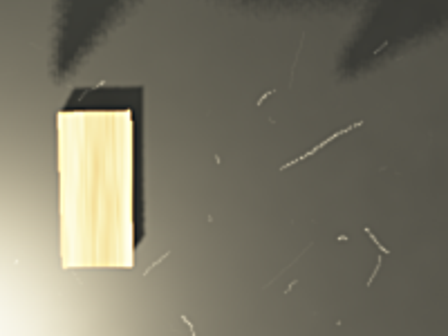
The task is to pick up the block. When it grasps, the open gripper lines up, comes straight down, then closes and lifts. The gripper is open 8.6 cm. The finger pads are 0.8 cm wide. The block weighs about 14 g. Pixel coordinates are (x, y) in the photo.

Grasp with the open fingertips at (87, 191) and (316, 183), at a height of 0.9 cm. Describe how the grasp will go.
A finger hits the block on the way in.
